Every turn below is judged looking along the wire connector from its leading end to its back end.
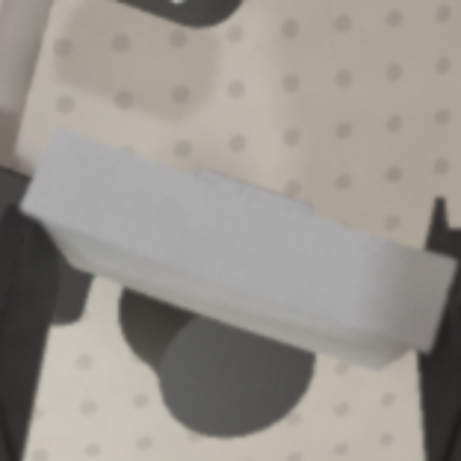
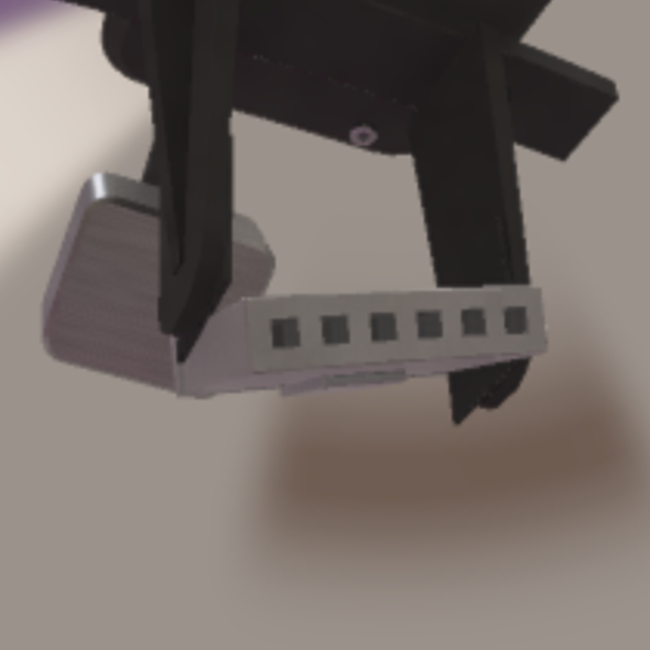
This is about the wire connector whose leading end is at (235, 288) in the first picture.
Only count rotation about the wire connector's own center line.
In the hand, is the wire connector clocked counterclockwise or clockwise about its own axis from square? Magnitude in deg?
counterclockwise, 16 degrees

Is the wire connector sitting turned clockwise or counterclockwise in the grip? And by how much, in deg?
counterclockwise, 16 degrees
